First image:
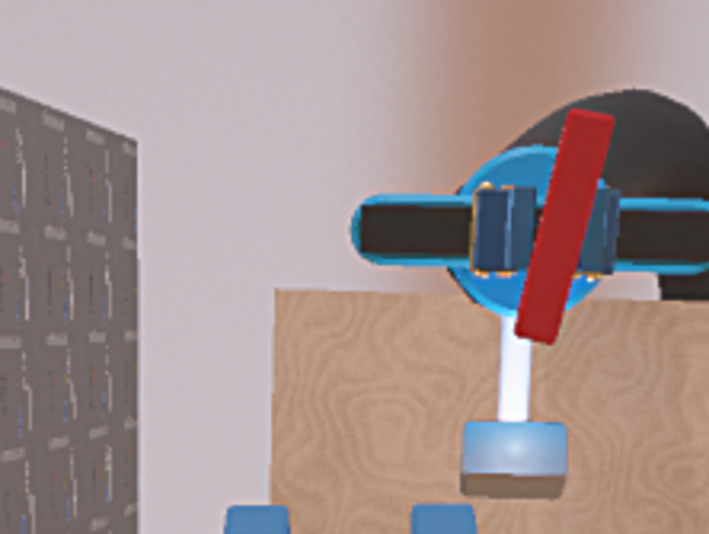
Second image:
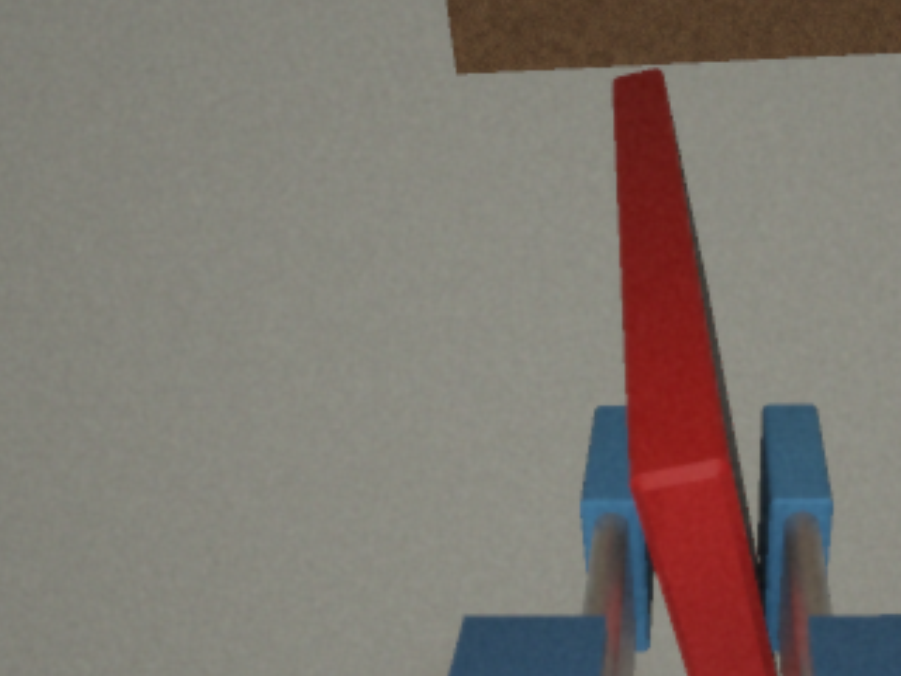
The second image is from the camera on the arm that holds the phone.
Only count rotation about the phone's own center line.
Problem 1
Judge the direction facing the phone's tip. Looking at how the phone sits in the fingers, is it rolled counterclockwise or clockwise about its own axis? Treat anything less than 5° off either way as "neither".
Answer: Clockwise
